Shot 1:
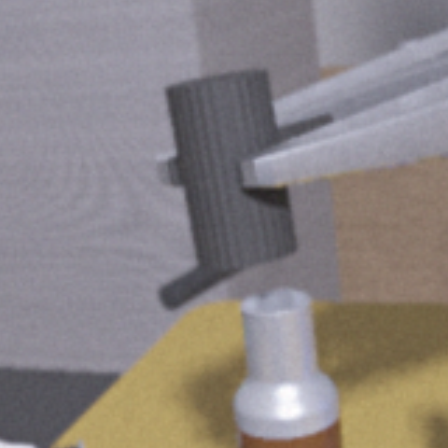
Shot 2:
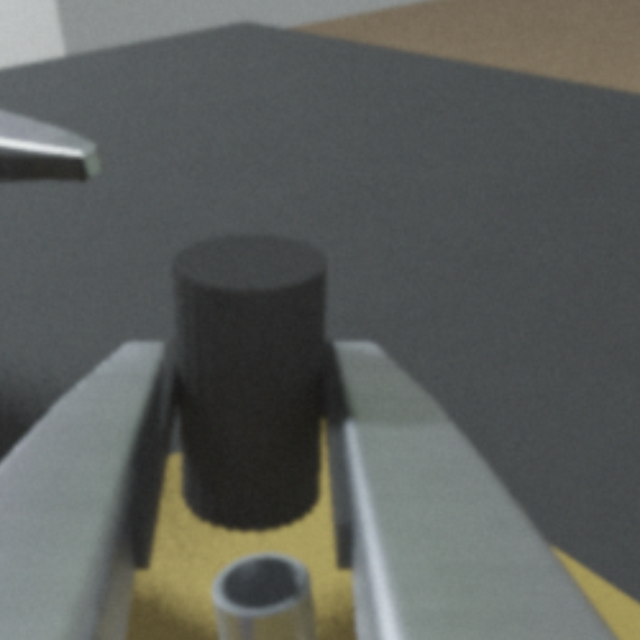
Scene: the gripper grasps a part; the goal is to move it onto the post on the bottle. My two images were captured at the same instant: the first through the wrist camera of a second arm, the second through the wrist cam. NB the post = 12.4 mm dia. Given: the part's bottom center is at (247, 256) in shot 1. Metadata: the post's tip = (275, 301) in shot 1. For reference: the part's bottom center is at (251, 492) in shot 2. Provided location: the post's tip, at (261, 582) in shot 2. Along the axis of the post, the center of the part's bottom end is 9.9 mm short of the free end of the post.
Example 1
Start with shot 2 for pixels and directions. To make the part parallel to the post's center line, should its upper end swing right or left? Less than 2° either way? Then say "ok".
left
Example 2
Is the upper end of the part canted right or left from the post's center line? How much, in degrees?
right, 6°
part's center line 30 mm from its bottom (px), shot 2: (249, 265)
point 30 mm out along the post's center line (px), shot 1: (257, 133)
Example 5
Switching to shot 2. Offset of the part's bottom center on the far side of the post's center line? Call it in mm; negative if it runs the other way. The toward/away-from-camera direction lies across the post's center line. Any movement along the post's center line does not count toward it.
5
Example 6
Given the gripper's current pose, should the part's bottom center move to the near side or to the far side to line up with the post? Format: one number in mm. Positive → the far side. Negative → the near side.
-5
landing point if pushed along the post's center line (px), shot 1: (253, 310)
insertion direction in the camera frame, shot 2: [0.11, 0.90, 0.43]
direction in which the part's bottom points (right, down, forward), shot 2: [0.00, 0.90, 0.44]
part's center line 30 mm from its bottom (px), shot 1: (216, 82)
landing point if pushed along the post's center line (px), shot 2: (260, 556)
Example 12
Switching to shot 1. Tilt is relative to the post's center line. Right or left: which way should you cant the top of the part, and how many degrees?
Right, 4 degrees
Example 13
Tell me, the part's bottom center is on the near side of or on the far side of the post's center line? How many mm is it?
near side, 3 mm
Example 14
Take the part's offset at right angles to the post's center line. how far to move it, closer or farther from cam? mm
farther, 3 mm
